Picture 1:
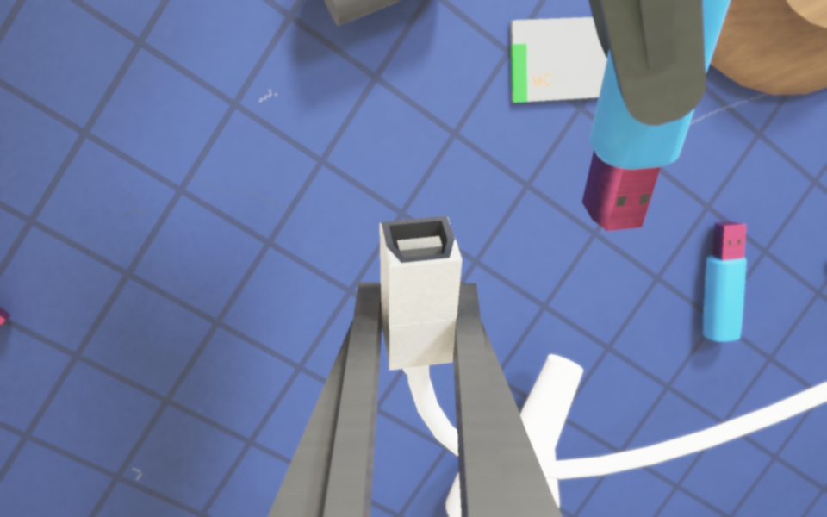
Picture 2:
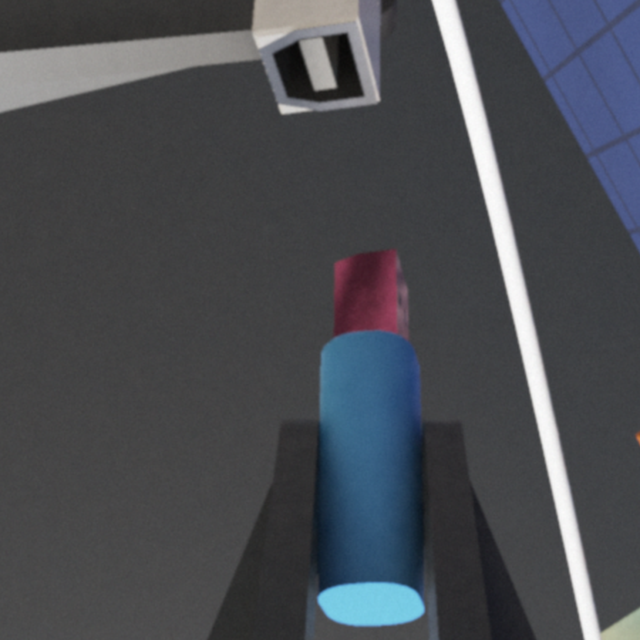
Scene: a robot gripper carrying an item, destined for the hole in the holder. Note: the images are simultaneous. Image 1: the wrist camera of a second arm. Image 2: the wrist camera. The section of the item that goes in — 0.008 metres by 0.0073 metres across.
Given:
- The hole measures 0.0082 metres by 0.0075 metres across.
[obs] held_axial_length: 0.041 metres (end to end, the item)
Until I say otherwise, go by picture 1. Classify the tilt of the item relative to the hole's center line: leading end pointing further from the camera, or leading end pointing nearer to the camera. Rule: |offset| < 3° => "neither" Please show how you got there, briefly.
Leading end at x=614, y=215
10 mm back along its center line: x=629, y=160
If it were straight, that would be at x=629, y=161
The difference has a component of 0.3 px further from the camera
At about 3.9 px/mm, that's 0.3 / 3.9 = 0.1 mm
Its tail end leans asin(0.1 / 10) = 1° that way, so its leading end points nearer to the camera
=> neither
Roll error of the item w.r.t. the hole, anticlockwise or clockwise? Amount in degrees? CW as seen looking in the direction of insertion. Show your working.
Across its leading end, its midline runs from x=589, y=217 to x=639, y=213
Matched to the hole, that would run from x=589, y=217 to x=639, y=213
So it's rolled about 0°
=> 0°
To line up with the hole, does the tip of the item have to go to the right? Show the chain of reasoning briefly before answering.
Leading end at x=614, y=215, hole at x=419, y=239
Gap along the axis ≈ 1.5 mm
Pushed straight in, it lands at x=612, y=223
Its miss has a component of 187.7 px to the right
Scale that way ≈ 6.65 px/mm
Offset = 187.7 / 6.65 = 28.2 mm
=> no
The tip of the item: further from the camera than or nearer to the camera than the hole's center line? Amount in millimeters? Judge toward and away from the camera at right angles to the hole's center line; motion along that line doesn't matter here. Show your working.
Picture 1: leading end at x=614, y=215, hole at x=419, y=239
Picture 2: leading end at x=370, y=272, hole at x=318, y=70
Let g be the gap along the axis, d the offset away from picture 1's camera, and s the offset to the right in picture 1
s ≈ 28.2 mm
In picture 1 it looks 4.6 mm out along the axis: 0.75 g + 0.65 d - 0.12 s = 4.6
In picture 2 it looks 7.2 mm across the axis (right is positive): 0.99 d - 0.12 s = 7.2
Solving: g = 1.4 mm, d = 10.7 mm
=> further, 10.7 mm
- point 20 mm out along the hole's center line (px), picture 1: x=423, y=122
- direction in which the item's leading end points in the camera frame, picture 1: [-0.02, 0.74, 0.67]
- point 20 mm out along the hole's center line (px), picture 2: x=310, y=235
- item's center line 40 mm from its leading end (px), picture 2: x=371, y=599
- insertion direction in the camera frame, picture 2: [0.00, -0.85, 0.53]
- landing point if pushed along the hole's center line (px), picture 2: x=371, y=261
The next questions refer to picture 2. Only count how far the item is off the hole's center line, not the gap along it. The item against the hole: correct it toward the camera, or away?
toward the camera
